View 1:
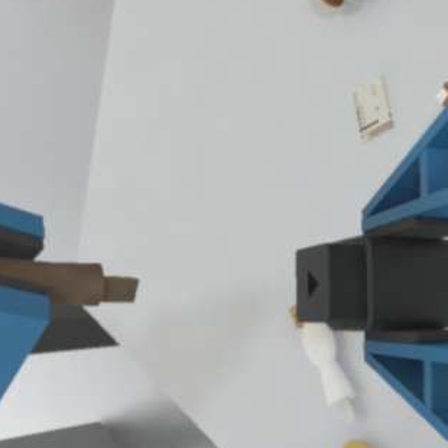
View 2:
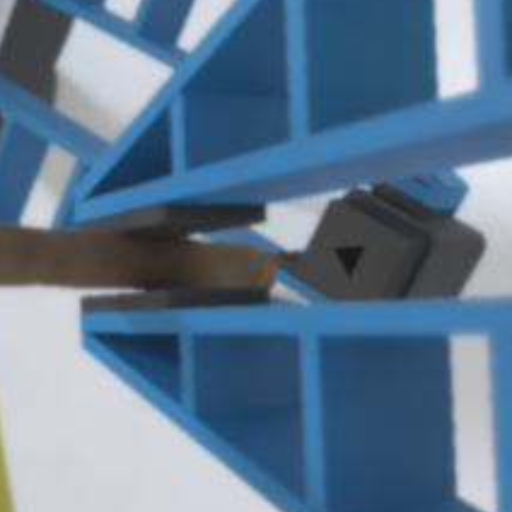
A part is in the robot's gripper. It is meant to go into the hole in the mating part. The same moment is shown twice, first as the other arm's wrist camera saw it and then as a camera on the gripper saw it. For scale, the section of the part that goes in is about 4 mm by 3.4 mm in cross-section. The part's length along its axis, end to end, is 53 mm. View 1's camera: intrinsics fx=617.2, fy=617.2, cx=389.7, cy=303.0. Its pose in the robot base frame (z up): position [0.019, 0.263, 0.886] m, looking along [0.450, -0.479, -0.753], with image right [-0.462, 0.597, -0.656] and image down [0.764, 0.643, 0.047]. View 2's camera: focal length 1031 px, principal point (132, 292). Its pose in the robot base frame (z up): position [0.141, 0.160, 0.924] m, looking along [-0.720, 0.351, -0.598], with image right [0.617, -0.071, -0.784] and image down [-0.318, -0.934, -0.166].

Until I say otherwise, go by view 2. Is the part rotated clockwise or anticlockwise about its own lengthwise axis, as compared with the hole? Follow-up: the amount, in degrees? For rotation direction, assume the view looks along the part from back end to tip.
Anticlockwise, 23°

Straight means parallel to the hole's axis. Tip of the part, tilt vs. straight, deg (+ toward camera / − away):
8°

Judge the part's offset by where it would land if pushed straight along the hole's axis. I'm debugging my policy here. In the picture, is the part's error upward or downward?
Downward

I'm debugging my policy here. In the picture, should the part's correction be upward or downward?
Upward

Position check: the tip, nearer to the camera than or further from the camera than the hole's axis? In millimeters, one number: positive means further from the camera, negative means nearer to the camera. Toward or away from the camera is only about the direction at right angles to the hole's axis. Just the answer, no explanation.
-2.7

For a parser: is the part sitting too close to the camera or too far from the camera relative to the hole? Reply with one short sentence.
It is too close to the camera.

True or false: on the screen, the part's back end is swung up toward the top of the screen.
True

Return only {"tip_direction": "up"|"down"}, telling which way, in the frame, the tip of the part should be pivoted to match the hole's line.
{"tip_direction": "up"}

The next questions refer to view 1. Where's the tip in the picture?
(134, 286)

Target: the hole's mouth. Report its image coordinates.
(311, 284)

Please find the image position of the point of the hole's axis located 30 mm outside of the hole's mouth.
(93, 283)

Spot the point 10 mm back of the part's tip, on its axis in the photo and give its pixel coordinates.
(52, 283)

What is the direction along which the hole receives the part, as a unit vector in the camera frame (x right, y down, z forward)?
[0.86, -0.01, 0.52]

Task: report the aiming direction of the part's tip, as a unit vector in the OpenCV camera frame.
[0.78, 0.02, 0.63]

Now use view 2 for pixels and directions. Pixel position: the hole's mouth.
(349, 257)

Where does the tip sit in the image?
(268, 269)

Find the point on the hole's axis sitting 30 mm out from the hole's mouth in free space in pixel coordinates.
(219, 258)

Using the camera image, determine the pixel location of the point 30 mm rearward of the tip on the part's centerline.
(53, 257)

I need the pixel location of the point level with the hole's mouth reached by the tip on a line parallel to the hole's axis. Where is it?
(369, 267)

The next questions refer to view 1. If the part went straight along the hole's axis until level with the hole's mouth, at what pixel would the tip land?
(303, 287)

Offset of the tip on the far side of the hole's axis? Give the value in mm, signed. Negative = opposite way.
3.0

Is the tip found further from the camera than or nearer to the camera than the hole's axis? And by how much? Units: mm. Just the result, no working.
Further, 3.0 mm

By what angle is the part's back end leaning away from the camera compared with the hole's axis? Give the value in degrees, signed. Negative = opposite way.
-8

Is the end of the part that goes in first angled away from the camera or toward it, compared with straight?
away
